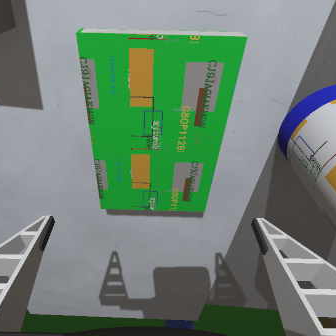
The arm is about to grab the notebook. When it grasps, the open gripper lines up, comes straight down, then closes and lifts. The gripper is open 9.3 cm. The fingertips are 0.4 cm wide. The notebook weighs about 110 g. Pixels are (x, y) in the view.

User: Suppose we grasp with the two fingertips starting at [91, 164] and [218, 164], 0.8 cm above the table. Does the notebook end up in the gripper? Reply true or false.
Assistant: true
